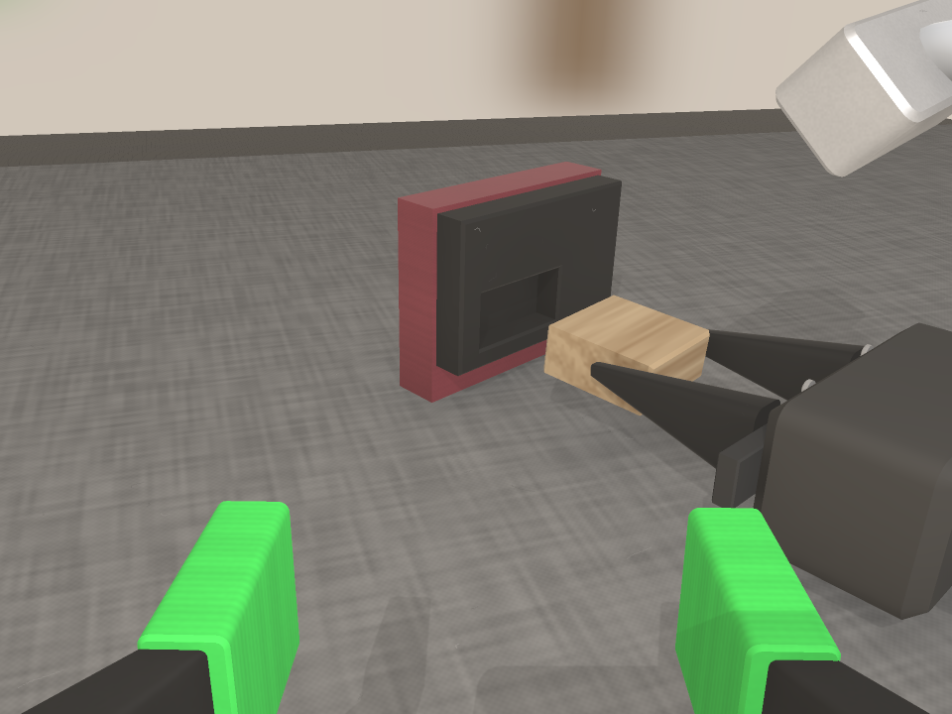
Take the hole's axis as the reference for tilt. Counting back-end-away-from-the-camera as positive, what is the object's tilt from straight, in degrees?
5 degrees
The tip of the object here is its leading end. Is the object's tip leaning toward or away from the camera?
It's leaning toward the camera.
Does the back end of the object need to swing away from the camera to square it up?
No
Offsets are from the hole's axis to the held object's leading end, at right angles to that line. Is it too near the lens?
Yes
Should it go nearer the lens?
No
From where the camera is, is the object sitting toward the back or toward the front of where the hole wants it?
front
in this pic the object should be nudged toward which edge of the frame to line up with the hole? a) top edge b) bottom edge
a
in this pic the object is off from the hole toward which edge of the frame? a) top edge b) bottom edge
b
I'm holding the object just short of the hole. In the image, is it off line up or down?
down
